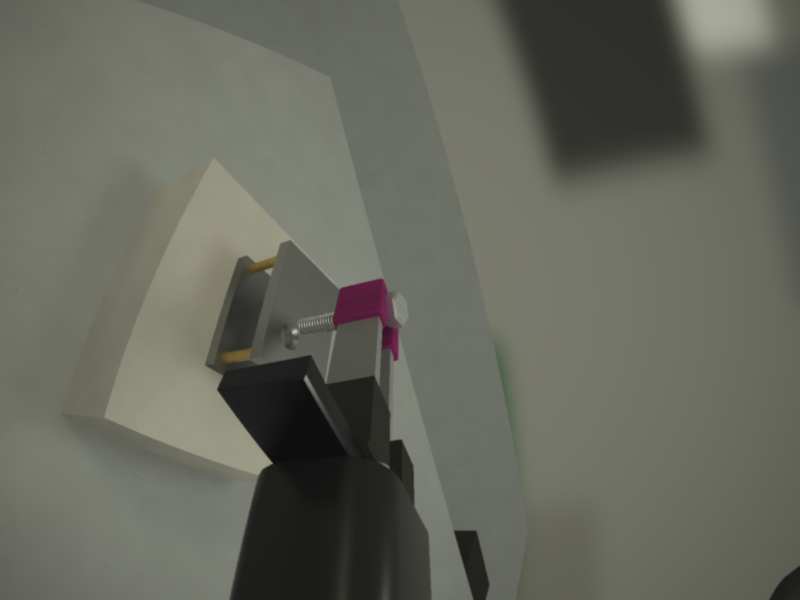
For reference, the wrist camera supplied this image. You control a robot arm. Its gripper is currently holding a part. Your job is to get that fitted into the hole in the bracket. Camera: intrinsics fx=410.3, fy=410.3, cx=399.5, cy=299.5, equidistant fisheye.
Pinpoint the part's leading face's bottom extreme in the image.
x=303, y=336
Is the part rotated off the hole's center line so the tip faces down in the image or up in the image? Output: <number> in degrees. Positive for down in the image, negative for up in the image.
0.0
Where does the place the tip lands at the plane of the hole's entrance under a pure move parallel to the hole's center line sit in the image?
x=291, y=329
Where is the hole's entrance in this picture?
x=289, y=336
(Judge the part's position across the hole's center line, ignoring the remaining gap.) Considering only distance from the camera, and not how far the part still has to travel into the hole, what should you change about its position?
Move it closer to the camera
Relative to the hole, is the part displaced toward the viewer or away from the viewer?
Away from the viewer
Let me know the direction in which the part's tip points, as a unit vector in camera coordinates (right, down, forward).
[-0.90, 0.18, 0.39]
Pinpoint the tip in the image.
x=301, y=327
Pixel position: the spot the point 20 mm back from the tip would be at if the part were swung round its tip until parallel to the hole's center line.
x=339, y=320
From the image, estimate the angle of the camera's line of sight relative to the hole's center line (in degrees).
51.2
